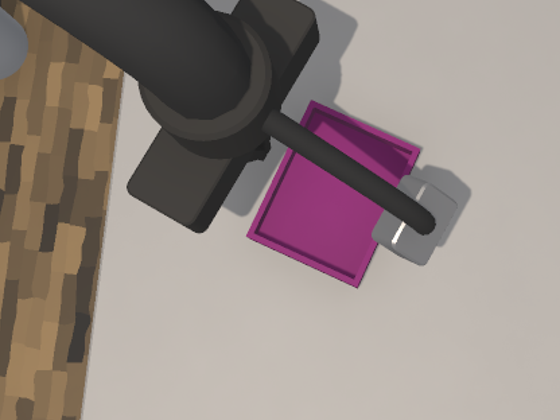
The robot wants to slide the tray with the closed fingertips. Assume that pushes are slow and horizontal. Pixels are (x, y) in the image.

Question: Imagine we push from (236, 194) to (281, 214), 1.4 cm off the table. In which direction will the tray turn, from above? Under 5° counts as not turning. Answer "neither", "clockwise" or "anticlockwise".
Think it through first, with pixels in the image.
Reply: In the image, it goes mostly right.
The center of mass is at (334, 194).
The push's line passes below the center of mass.
Pushing right, below the center of mass, turns it counterclockwise.
Answer: anticlockwise
